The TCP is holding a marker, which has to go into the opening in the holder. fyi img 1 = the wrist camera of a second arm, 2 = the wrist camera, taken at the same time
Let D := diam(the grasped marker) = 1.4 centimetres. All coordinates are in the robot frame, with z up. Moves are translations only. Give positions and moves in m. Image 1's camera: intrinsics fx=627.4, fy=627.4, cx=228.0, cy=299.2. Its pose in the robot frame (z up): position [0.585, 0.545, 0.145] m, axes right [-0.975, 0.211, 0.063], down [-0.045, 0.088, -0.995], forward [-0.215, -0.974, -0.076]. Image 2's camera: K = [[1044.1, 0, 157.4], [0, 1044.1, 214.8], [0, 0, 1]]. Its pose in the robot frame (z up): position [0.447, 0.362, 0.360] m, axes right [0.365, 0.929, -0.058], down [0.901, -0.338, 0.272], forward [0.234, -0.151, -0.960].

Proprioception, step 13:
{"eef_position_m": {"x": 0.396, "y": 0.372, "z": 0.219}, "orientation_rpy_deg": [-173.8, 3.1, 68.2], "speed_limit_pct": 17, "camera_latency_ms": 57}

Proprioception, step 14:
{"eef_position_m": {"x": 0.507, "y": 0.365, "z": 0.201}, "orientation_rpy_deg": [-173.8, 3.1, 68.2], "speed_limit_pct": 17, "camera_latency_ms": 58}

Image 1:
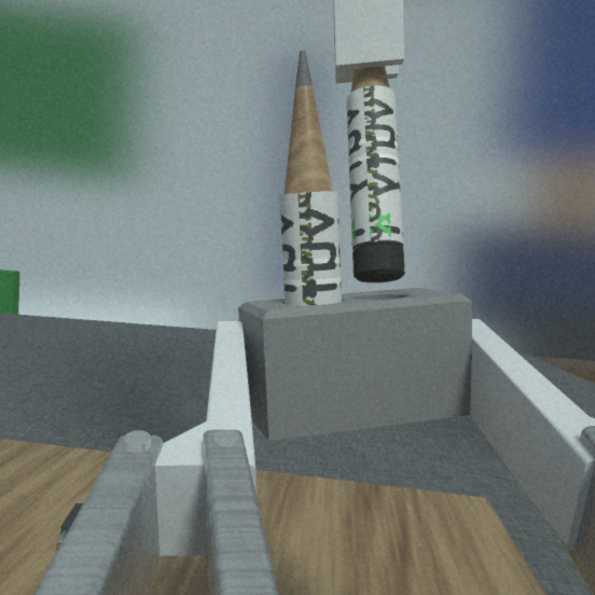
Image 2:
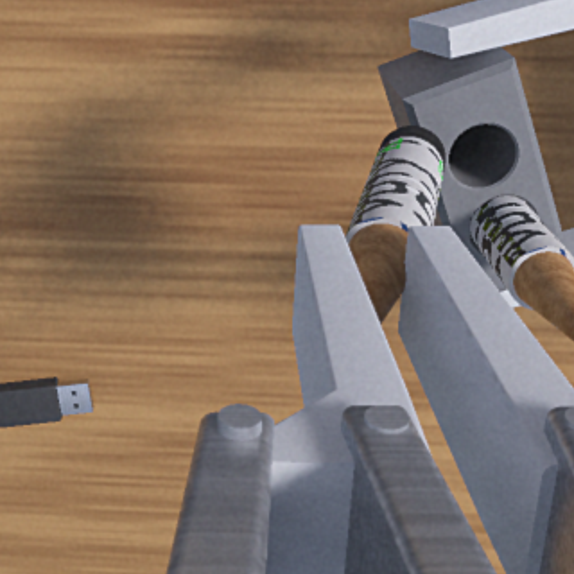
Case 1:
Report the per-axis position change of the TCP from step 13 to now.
{"x": 0.111, "y": -0.007, "z": -0.018}
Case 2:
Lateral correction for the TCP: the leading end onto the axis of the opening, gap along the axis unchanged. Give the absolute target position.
{"x": 0.514, "y": 0.379, "z": 0.200}
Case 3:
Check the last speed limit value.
17%
